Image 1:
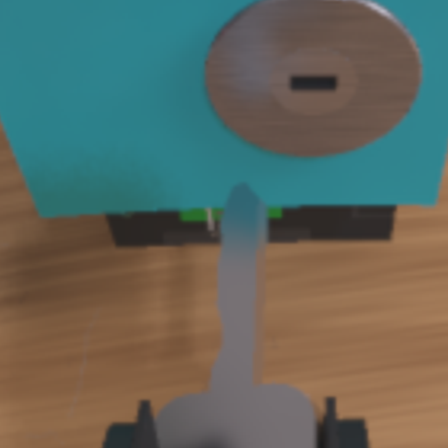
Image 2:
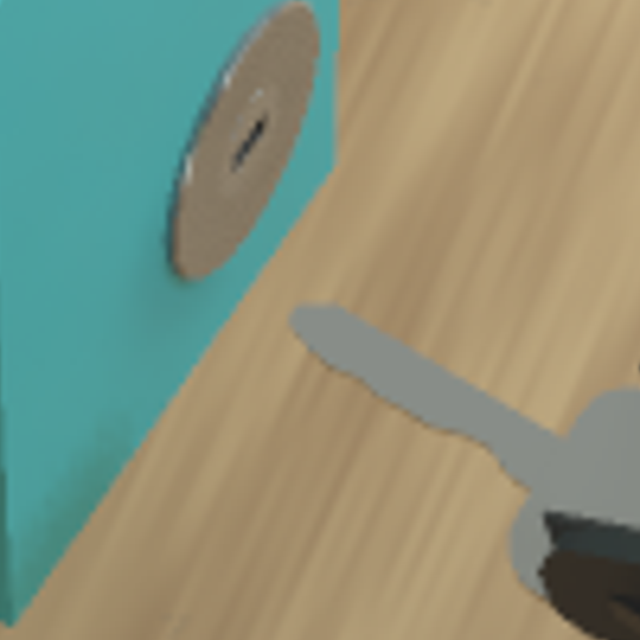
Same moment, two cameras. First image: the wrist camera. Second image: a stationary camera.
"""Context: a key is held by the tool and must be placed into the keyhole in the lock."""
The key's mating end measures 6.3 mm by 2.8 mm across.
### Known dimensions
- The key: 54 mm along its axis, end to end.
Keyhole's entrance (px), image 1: (313, 82)
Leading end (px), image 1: (243, 188)
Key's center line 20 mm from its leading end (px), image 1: (238, 317)
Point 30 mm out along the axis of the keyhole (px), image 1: (323, 245)
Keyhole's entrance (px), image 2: (249, 142)
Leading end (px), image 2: (292, 316)
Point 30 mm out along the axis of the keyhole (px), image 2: (512, 254)
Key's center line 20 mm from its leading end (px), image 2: (460, 416)
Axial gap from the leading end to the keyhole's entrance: 11 mm
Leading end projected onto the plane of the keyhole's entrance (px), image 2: (201, 276)
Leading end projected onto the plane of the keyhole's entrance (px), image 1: (245, 138)

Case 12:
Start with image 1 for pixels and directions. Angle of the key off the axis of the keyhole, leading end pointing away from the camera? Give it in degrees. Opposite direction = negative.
-10

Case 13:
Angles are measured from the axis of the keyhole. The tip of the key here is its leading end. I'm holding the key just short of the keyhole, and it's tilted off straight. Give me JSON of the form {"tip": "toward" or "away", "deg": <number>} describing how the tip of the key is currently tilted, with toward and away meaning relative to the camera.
{"tip": "toward", "deg": 10}

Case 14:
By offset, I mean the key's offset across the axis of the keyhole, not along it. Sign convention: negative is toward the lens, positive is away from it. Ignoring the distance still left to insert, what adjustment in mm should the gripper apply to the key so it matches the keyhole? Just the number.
-11

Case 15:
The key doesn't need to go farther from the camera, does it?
No, it doesn't.

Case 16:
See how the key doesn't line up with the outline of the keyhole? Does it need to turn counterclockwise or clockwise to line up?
clockwise

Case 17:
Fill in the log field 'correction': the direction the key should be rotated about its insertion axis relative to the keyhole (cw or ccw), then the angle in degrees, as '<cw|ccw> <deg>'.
cw 24

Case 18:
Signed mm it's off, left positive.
10 mm

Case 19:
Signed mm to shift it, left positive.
-10 mm
